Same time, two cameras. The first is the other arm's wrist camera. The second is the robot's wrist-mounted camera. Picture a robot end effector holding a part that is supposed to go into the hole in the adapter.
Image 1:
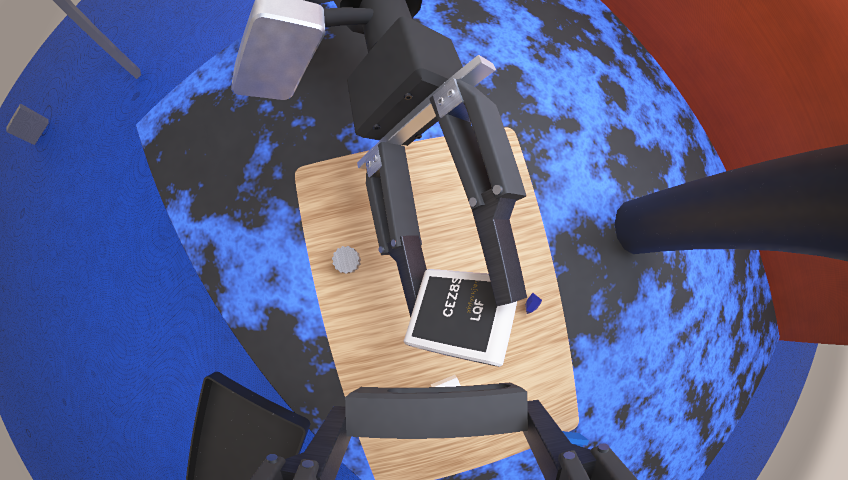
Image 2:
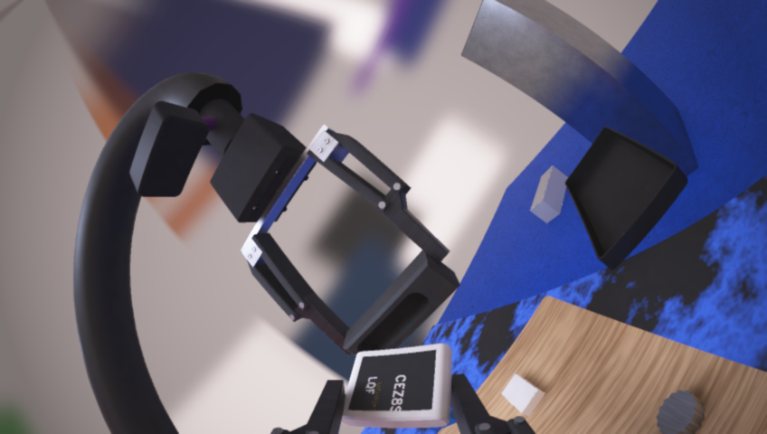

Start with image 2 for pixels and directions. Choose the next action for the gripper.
Tilt the part's back end 8° right and 16° to the near side, pivoting on its leading end. Roll it 31° counterclockwise, as seen from its back end. Shift the part 6.6 mm left and 6.8 mm to the near side. Then slide it straight in.
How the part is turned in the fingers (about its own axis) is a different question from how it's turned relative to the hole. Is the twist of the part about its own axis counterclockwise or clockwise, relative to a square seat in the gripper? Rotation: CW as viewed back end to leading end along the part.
Counterclockwise
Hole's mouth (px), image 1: (449, 389)
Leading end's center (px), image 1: (449, 355)
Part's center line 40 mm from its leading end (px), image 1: (467, 286)
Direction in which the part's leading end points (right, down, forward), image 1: [-0.28, 0.89, -0.37]
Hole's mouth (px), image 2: (392, 328)
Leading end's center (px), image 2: (402, 353)
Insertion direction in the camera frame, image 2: [0.04, -0.23, 0.97]
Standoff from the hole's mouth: 17.3 mm
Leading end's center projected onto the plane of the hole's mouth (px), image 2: (402, 336)
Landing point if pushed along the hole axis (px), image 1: (450, 387)
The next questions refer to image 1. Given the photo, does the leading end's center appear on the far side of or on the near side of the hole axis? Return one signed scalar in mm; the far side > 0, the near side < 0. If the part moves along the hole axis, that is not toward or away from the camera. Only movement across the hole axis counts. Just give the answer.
9.5
